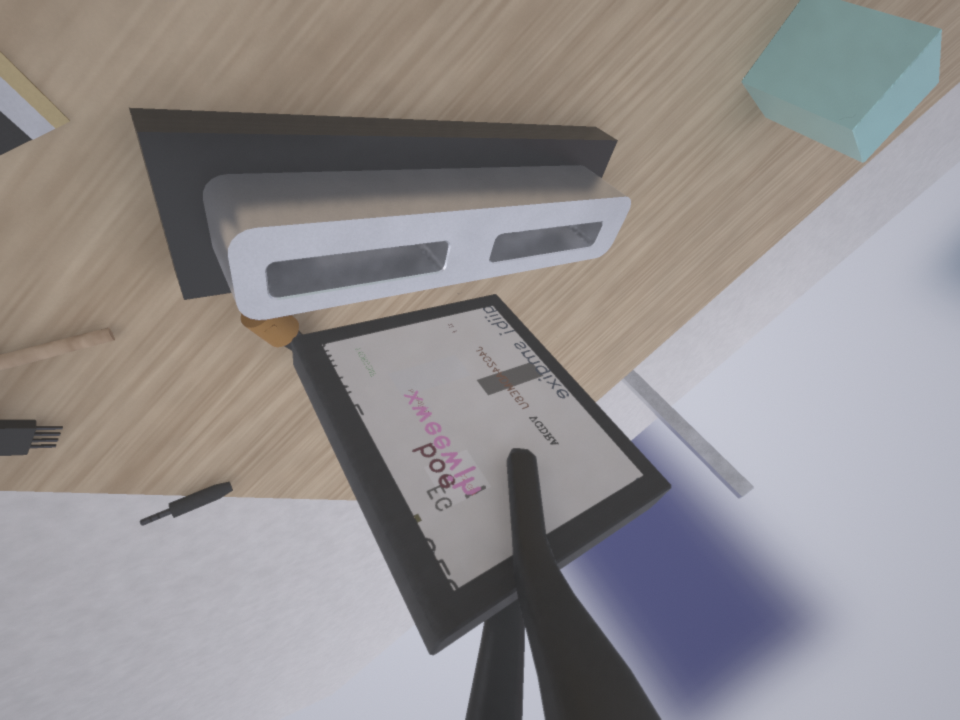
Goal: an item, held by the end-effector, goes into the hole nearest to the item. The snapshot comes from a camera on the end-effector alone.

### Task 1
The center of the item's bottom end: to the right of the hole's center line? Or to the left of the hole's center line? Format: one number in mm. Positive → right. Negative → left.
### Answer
-1

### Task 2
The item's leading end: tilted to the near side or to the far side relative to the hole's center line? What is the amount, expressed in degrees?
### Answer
0°

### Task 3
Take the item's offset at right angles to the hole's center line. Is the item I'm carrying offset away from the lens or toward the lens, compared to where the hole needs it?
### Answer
It's offset toward the lens.

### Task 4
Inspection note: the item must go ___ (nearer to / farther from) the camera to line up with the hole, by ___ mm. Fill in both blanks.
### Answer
Farther from, 9 mm

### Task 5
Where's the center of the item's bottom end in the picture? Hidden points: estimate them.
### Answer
(405, 326)

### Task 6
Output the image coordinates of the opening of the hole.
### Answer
(367, 268)

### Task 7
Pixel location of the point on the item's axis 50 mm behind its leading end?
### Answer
(513, 479)

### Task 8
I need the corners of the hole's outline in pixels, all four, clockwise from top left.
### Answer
(266, 264), (450, 241), (444, 271), (270, 300)

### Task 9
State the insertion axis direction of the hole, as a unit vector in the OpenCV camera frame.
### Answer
[-0.53, -0.68, 0.51]

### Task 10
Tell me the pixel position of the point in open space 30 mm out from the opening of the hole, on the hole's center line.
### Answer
(409, 327)

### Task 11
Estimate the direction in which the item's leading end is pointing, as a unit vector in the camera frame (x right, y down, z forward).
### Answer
[-0.53, -0.68, 0.51]

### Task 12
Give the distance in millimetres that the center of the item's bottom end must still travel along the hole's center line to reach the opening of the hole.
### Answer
36 mm

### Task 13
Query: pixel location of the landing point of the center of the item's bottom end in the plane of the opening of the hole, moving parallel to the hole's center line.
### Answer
(352, 251)
